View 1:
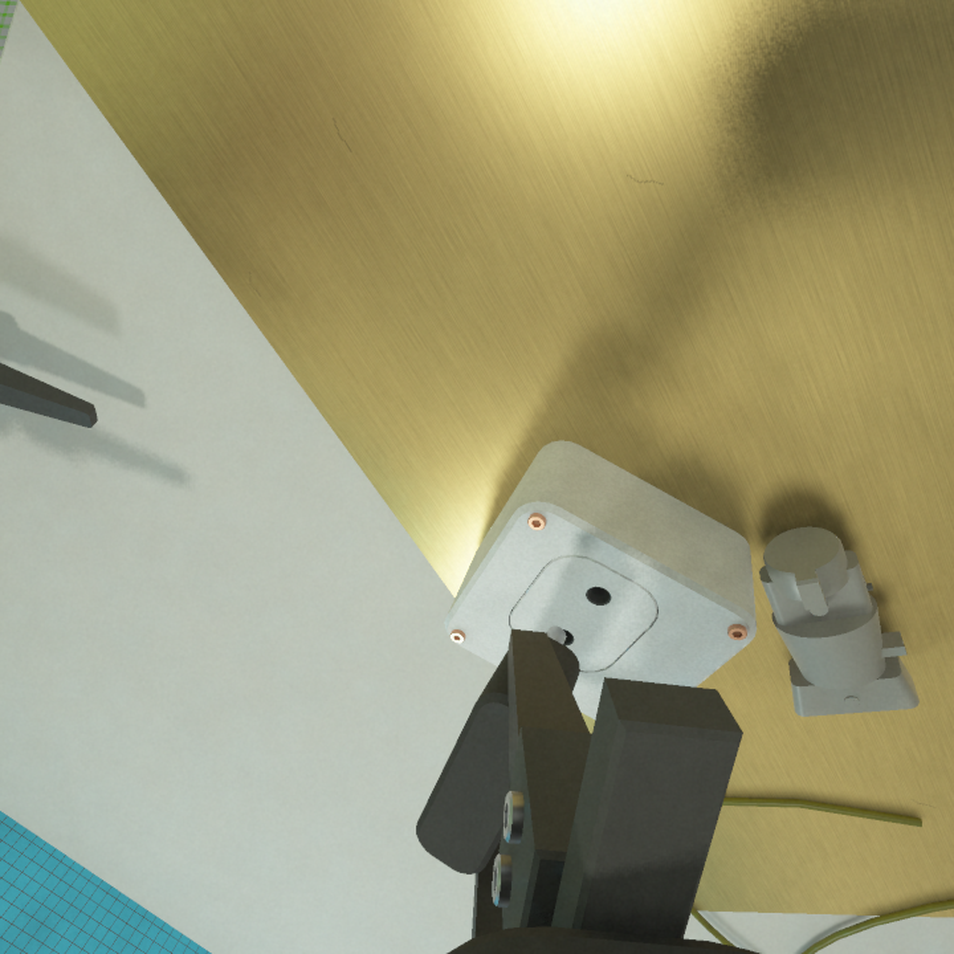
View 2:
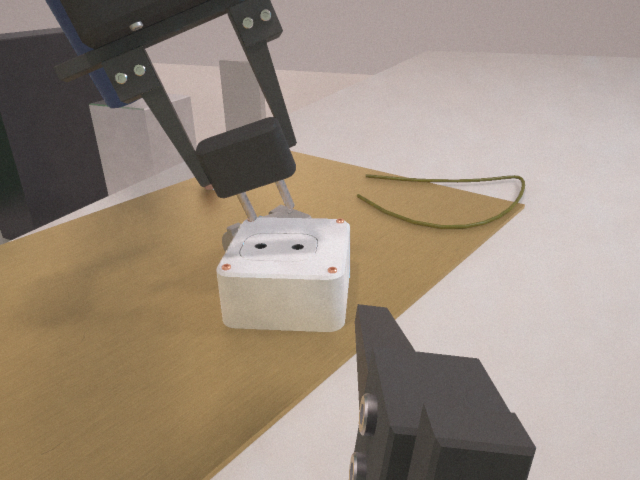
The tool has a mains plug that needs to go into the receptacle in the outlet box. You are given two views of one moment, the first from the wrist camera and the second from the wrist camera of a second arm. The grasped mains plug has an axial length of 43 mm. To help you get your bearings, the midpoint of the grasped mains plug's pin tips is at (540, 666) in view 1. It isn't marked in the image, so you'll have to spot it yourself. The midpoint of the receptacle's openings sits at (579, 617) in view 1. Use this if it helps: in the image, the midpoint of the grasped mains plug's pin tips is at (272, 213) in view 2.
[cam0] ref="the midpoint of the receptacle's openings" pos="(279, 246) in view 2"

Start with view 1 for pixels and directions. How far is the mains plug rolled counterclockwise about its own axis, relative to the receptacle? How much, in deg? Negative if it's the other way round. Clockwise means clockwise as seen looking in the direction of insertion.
8

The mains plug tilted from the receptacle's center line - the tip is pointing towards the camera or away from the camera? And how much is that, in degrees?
19° away

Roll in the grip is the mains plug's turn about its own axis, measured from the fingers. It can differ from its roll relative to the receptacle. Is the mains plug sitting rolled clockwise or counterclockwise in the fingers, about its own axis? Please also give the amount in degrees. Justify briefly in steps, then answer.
Across its tip, its midline runs from (532, 661) to (548, 670)
Square in the fingers, that would run from (531, 663) to (548, 669)
So it's rolled about 15° clockwise
So: 15° clockwise

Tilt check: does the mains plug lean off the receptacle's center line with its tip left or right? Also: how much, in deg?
6° right

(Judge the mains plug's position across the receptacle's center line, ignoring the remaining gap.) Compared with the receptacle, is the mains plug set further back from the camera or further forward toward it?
Further forward
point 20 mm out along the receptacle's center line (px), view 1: (566, 678)
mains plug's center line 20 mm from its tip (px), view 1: (516, 715)
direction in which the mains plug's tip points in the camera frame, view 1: [0.33, -0.23, 0.92]
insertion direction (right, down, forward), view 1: [0.28, -0.54, 0.79]
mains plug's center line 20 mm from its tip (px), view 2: (256, 178)
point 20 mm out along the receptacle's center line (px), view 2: (276, 210)
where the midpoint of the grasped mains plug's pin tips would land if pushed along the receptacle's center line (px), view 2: (274, 253)
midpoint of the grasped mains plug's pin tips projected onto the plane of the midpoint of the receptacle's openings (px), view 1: (557, 602)
